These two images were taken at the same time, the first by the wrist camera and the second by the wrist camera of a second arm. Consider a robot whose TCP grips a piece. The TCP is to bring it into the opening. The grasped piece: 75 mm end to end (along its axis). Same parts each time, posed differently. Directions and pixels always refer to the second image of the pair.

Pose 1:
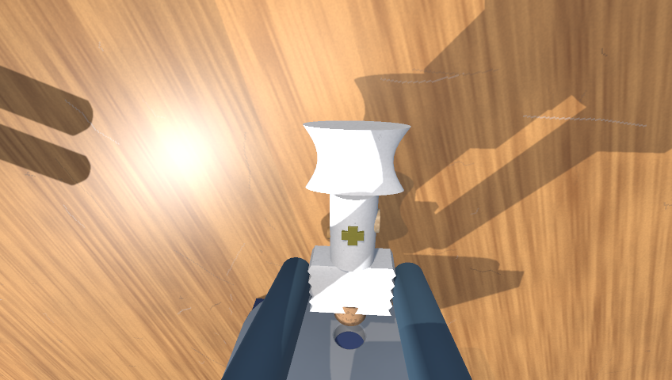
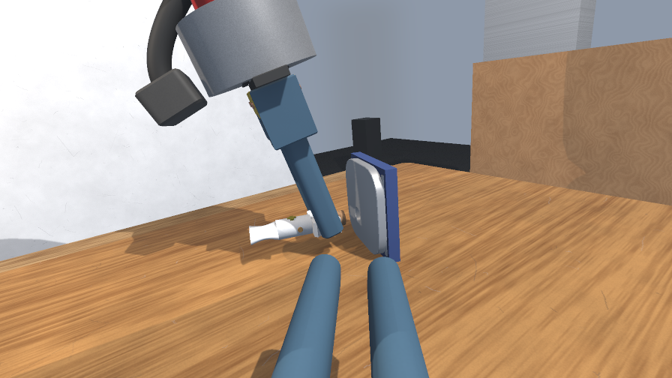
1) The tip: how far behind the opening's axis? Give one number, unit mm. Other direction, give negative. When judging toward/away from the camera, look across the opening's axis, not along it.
0.0
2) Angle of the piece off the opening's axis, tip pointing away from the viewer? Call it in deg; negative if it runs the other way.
0
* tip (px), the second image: [343, 217]
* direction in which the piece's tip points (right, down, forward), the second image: [0.96, -0.16, 0.25]

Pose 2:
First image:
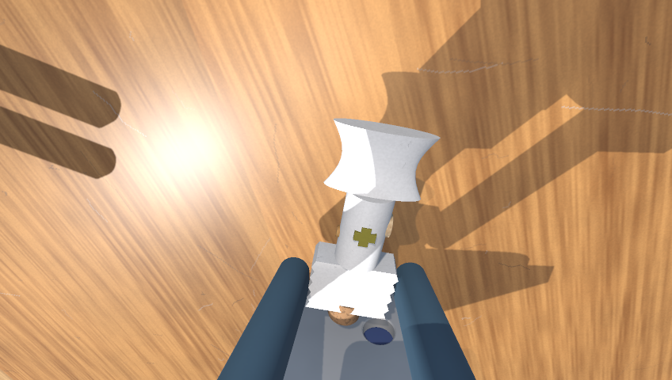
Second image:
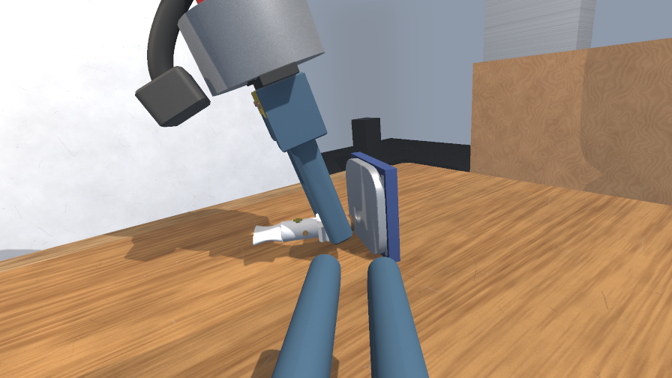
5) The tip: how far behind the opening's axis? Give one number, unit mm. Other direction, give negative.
-13.3
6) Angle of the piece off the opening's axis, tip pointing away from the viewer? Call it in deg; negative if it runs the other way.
-8
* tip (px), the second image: [353, 222]
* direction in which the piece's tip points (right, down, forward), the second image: [0.99, -0.11, 0.10]

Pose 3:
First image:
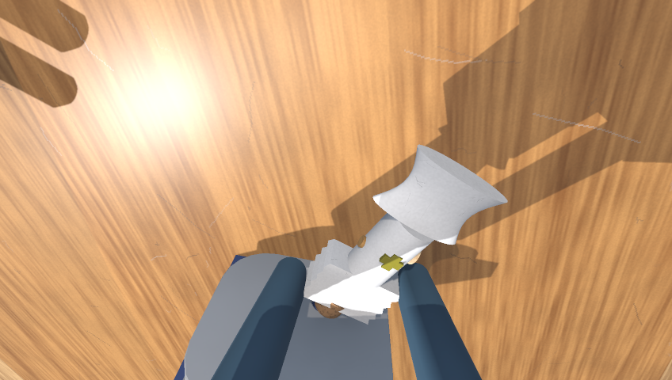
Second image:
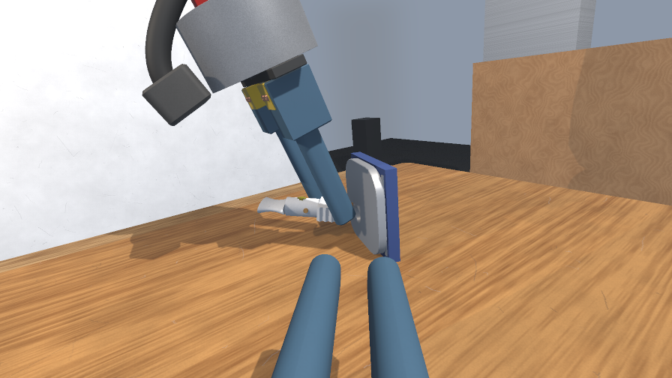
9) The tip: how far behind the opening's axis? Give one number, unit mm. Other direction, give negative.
-1.7
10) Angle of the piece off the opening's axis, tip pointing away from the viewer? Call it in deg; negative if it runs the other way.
-17
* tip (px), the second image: [352, 210]
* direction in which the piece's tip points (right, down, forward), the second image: [1.00, 0.05, -0.06]

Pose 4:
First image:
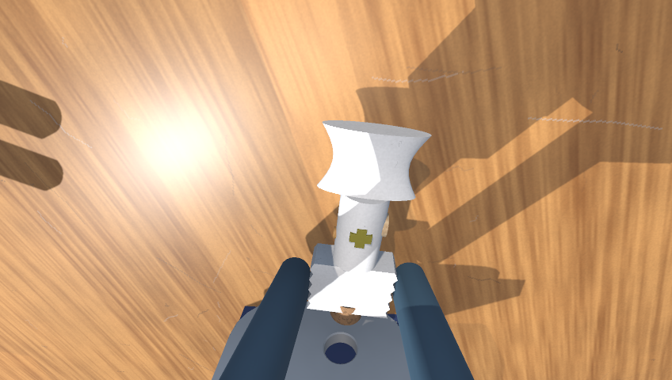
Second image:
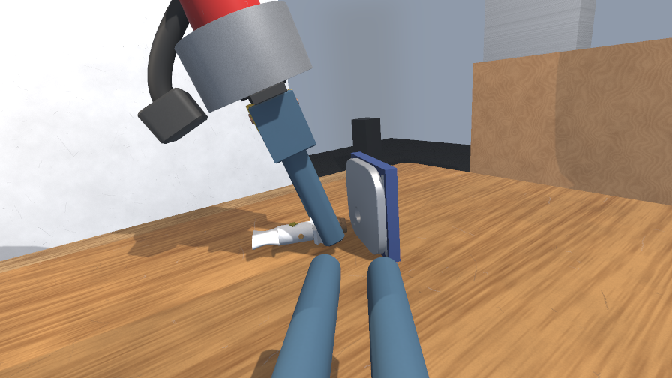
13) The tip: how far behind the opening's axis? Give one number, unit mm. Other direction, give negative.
4.4
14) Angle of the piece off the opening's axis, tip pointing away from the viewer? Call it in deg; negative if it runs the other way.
-5
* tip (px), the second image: [345, 225]
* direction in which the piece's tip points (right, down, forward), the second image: [0.98, -0.14, 0.15]

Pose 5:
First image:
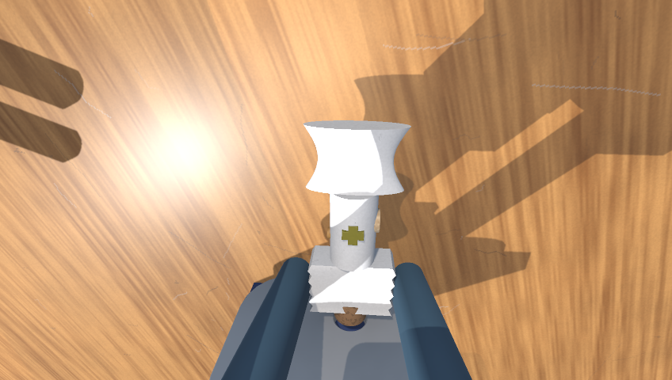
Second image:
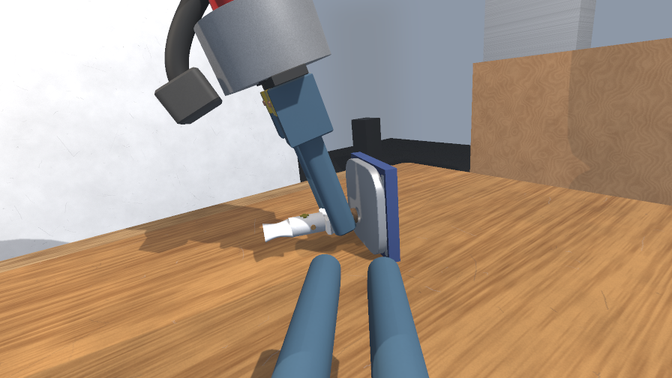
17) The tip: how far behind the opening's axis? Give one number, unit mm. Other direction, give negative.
-0.1
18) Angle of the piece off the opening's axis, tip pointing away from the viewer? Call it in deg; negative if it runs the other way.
0
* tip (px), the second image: [355, 215]
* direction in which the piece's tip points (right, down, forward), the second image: [0.96, -0.16, 0.24]

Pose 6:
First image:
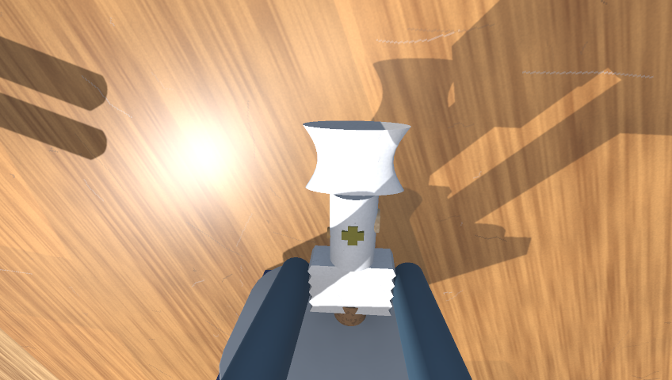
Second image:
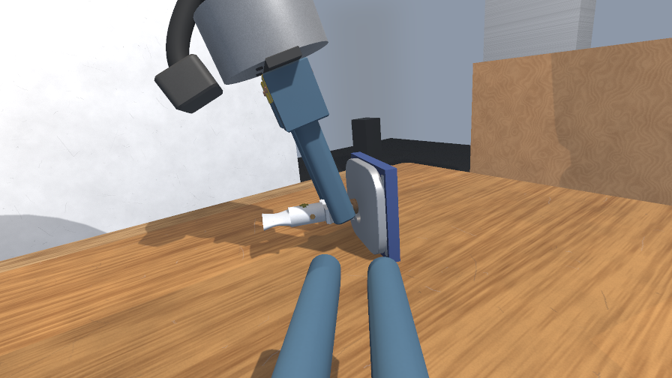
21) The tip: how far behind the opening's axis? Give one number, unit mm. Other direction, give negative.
-4.0
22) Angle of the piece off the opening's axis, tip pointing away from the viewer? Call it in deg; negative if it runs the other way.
-2
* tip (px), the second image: [356, 205]
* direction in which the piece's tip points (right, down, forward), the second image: [0.97, -0.15, 0.21]
